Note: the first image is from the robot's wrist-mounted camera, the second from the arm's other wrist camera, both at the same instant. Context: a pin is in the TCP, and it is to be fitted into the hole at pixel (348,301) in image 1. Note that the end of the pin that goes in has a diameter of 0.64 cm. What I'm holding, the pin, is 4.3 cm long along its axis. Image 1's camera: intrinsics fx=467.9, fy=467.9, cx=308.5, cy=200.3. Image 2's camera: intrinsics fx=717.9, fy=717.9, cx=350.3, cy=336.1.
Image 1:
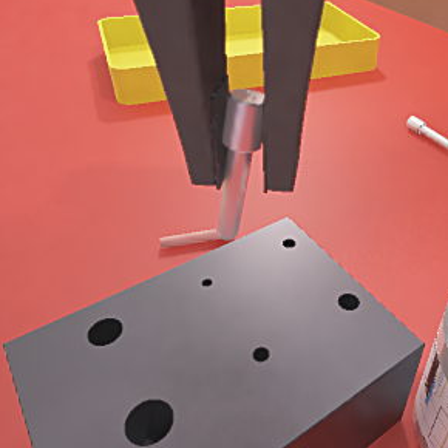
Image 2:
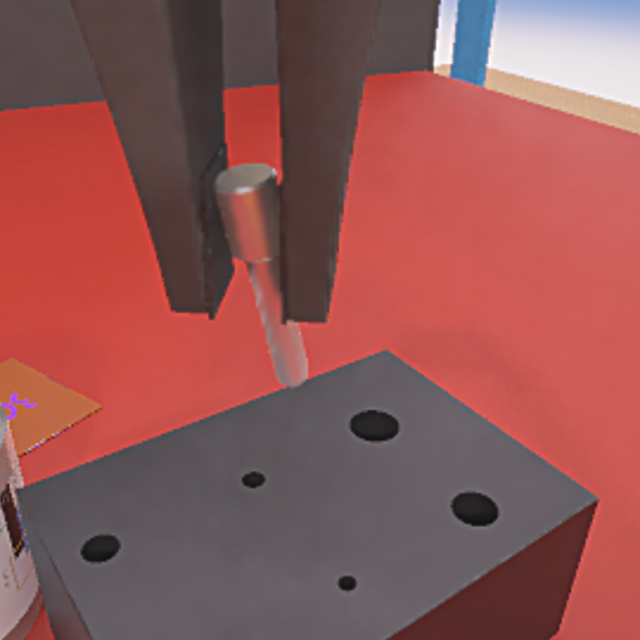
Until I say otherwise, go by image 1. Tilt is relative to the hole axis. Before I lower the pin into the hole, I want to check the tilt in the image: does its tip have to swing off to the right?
Yes
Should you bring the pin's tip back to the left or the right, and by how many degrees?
The right, 11°
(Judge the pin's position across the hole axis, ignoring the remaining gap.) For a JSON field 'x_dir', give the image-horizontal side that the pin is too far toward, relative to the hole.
left
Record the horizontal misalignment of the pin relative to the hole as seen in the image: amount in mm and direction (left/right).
39.0 mm left
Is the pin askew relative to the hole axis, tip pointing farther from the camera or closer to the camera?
Closer
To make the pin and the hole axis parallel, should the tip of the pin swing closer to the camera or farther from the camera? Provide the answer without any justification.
Farther
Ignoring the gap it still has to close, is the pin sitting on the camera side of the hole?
Yes
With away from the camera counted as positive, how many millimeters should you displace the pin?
8.5 mm
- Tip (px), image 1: x=226, y=237
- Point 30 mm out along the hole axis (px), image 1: x=357, y=238
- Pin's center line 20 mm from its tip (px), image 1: x=236, y=177
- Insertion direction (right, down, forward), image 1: [-0.04, 0.79, 0.62]
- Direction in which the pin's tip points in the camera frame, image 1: [-0.22, 0.83, 0.51]
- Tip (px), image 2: x=294, y=382
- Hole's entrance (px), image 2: x=100, y=548
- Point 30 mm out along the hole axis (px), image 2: x=79, y=433
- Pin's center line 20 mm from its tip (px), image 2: x=273, y=296
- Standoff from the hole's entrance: 37.0 mm
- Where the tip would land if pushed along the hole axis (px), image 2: x=293, y=522
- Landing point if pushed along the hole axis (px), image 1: x=234, y=319
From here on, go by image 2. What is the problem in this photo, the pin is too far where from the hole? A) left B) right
B
